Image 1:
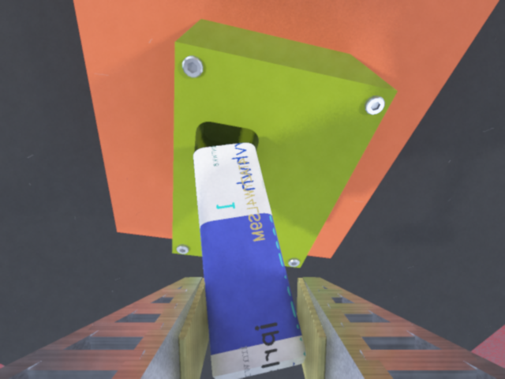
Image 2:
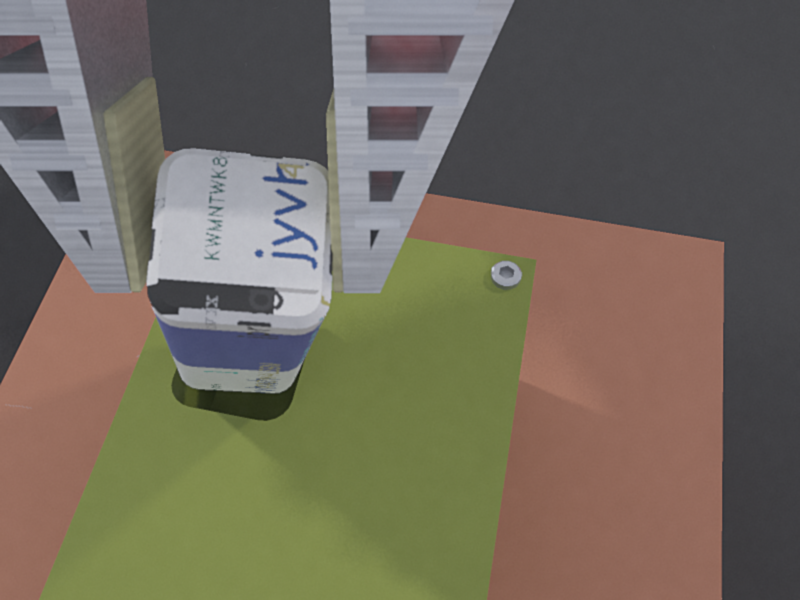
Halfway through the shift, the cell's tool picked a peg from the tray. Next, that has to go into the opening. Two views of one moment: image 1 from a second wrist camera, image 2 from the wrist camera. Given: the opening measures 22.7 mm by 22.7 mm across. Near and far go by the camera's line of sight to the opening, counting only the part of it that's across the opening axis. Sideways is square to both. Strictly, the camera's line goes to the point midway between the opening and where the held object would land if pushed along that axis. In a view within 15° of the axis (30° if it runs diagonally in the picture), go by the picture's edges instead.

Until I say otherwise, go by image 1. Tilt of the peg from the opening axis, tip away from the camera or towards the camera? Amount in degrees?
Towards, 17°

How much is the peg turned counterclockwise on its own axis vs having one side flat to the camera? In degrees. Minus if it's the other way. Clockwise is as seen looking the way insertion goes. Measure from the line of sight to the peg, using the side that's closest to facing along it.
-3

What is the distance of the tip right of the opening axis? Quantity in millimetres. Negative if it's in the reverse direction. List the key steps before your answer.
Tip at (225, 162), opening at (225, 152)
Gap along the axis ≈ 7.6 mm
Pushed straight in, it lands at (227, 151)
Its miss has a component of 1.6 px right
Scale that way ≈ 2.69 px/mm
Offset = 1.6 / 2.69 = 0.6 mm
Answer: +0.6

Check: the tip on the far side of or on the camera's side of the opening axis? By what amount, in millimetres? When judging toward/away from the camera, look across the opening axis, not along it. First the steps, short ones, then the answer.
Image 1: tip at (225, 162), opening at (225, 152)
Image 2: tip at (240, 335), opening at (242, 358)
Let g be the gap along the axis, d the offset away from image 1's camera, and s the offset to the right in image 1
s ≈ 0.6 mm
In image 1 it looks 3.3 mm out along the axis: 0.53 g + 0.85 d = 3.3
In image 2 it looks 4.1 mm out along the axis: 0.49 g - 0.75 d - 0.45 s = 4.1
Solving: g = 7.6 mm, d = -0.9 mm
Answer: Camera's side, 0.9 mm

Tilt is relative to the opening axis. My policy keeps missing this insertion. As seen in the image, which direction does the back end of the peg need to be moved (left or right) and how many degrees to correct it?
Left, 13 degrees

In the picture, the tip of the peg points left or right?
left

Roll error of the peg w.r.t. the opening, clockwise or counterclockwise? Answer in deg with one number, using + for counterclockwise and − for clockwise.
+12

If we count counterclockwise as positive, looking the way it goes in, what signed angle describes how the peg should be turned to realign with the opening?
-12°
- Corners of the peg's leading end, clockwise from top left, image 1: (196, 148), (251, 142), (249, 174), (203, 180)
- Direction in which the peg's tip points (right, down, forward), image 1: [-0.18, -0.83, 0.52]
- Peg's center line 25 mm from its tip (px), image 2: (241, 304)
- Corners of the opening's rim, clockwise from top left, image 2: (203, 297), (317, 318), (285, 425), (163, 401)
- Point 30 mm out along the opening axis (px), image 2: (214, 268)
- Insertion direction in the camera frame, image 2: [-0.01, 0.53, 0.85]
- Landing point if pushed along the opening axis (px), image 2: (246, 355)

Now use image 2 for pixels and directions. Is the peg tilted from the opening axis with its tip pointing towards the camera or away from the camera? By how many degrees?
Away, 21°

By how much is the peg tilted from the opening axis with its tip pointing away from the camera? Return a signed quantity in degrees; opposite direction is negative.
+21
